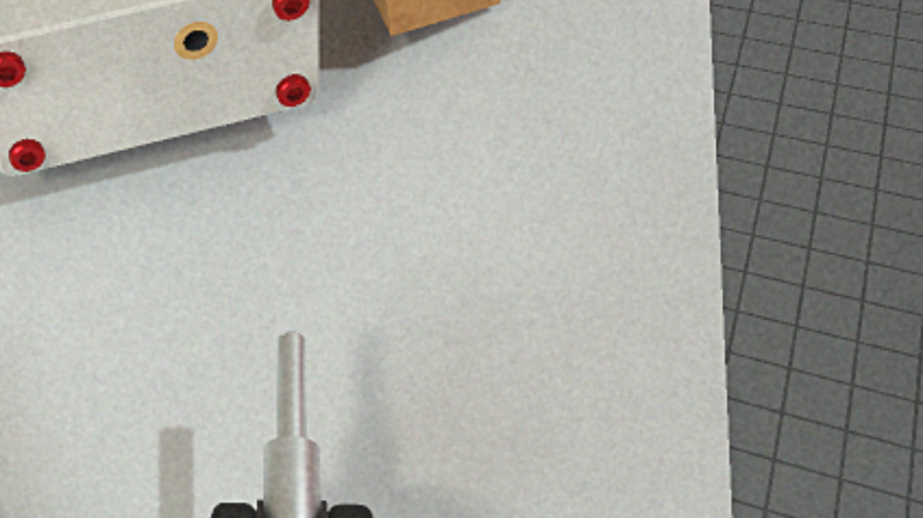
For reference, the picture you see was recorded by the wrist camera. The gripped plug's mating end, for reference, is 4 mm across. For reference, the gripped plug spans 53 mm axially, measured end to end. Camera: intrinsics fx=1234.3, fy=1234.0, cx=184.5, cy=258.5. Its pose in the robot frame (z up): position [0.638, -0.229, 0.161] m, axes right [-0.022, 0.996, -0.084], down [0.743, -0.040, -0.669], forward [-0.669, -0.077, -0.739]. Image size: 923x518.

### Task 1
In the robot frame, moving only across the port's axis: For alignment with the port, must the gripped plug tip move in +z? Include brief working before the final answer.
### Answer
Move right ≈ 4.9 mm, along [-0.27, 0.93, 0.24]
Move away from the camera ≈ -5.7 mm, along [-0.07, 0.23, -0.97]
z: 4.9 × 0.24 + -5.7 × -0.97 = 6.7 mm
Final answer: yes
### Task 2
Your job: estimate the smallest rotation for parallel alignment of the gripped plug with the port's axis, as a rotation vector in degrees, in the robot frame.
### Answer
[1, -4, 18]
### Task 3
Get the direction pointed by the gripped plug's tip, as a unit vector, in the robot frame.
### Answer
[-1.00, 0.03, 0.08]
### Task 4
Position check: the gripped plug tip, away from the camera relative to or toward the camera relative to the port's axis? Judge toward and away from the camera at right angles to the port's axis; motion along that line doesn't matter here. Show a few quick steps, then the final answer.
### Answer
Tip at (291, 337), port at (195, 40)
Gap along the axis ≈ 61.2 mm
Pushed straight in, it lands at (180, 76)
Its miss has a component of 25.7 px away from the camera
Scale that way ≈ 4.5 px/mm
Offset = 25.7 / 4.5 = 5.7 mm
Final answer: away
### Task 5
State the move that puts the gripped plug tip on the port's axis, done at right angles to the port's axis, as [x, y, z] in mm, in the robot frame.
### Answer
[-1.0, 3.3, 6.7]
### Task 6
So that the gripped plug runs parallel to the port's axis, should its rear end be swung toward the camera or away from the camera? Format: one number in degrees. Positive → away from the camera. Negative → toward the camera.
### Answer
0
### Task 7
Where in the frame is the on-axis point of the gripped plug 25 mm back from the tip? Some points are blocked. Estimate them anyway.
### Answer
(291, 498)
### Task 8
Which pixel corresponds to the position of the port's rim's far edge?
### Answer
(199, 50)
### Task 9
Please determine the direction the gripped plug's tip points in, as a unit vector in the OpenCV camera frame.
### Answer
[0.05, -0.79, 0.61]
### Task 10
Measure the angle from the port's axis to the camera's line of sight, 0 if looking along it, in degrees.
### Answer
39°
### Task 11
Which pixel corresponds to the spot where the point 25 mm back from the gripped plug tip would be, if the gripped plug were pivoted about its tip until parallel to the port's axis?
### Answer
(353, 482)
